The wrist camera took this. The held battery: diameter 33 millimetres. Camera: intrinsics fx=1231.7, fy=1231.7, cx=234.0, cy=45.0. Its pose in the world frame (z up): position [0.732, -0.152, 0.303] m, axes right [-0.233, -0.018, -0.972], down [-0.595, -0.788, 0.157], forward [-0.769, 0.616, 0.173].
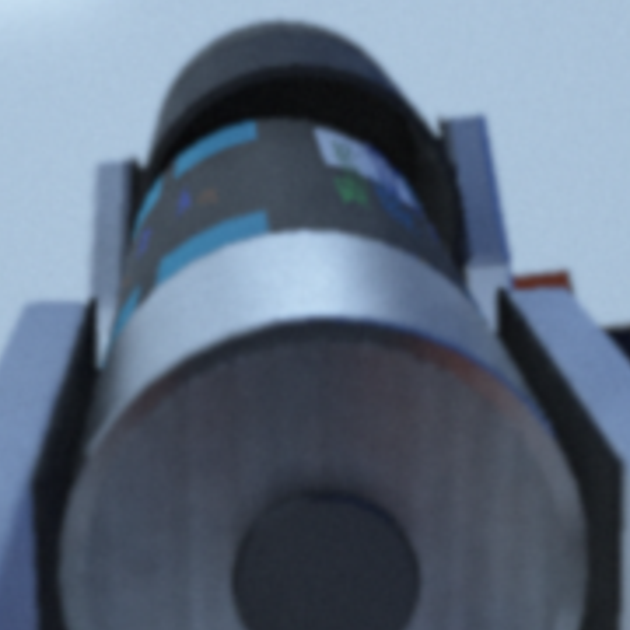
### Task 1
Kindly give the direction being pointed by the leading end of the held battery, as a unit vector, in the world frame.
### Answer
[-0.68, 0.72, 0.16]
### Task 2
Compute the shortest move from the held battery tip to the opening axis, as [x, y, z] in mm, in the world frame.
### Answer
[0.9, 1.5, -2.8]
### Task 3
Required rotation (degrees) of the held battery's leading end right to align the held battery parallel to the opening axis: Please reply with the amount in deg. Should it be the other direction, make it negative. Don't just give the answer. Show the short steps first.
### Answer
Leading end at (280, 265)
50 mm back along its center line: (312, 486)
If it were straight, that would be at (312, 486)
The difference has a component of 0.0 px right
At about 14.23 px/mm, that's 0.0 / 14.23 = 0.0 mm
Its tail end leans asin(0.0 / 50) = 0° that way
=> 0
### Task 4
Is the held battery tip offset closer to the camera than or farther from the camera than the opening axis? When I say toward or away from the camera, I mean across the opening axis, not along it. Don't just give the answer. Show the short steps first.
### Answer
Leading end at (280, 265), opening at (299, 227)
Gap along the axis ≈ 7.0 mm
Pushed straight in, it lands at (277, 246)
Its miss has a component of 14.6 px farther from the camera
Scale that way ≈ 8.35 px/mm
Offset = 14.6 / 8.35 = 1.7 mm
=> Farther
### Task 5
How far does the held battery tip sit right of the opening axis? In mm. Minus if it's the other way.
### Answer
-2.8
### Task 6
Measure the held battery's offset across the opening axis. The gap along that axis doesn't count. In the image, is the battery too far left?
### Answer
Yes
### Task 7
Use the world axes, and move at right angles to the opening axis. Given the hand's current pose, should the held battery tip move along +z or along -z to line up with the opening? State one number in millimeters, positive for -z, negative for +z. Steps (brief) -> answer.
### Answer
Move right ≈ 2.8 mm, along [-0.11, 0.11, -0.99]
Move farther from the camera ≈ -1.7 mm, along [-0.72, -0.69, 0.01]
z: 2.8 × -0.99 + -1.7 × 0.01 = -2.8 mm
=> 2.8
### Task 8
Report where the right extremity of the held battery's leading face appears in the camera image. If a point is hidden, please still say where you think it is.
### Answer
(427, 239)
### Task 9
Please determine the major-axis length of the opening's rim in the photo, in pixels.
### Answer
309 px
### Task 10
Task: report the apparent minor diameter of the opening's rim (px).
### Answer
297 px
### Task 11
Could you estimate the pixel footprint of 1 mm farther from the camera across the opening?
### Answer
8.4
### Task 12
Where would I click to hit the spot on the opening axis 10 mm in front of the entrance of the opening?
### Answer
(304, 253)
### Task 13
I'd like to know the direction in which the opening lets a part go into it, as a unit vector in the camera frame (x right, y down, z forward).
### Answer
[-0.01, -0.13, 0.99]
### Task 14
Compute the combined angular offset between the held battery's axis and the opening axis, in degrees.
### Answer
0 degrees
